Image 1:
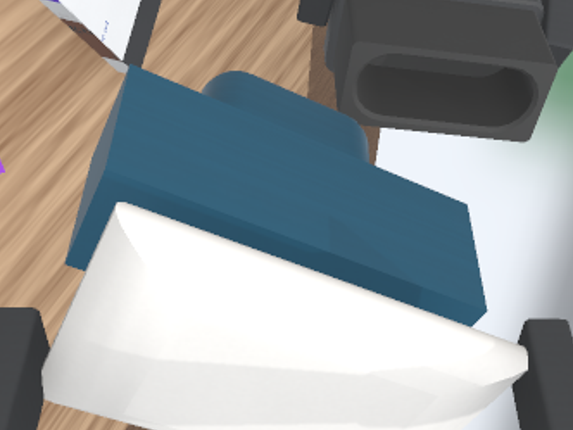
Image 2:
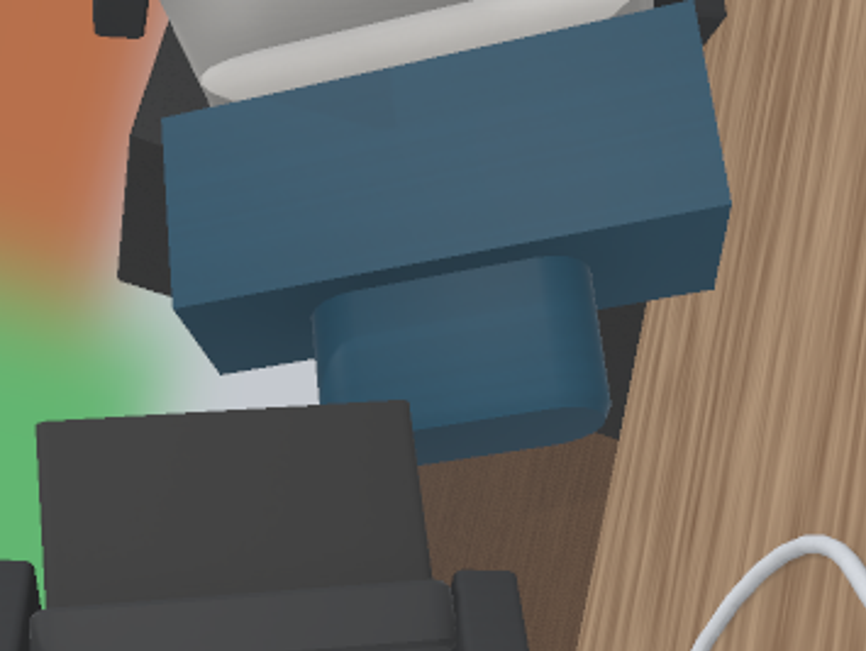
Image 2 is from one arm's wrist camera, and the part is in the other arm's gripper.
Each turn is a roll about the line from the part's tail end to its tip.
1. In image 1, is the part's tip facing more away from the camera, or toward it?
away

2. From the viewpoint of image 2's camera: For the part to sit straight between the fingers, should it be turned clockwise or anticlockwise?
clockwise

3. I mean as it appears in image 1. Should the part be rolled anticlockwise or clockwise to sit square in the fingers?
anticlockwise

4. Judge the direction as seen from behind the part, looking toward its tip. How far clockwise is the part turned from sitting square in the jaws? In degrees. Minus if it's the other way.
25
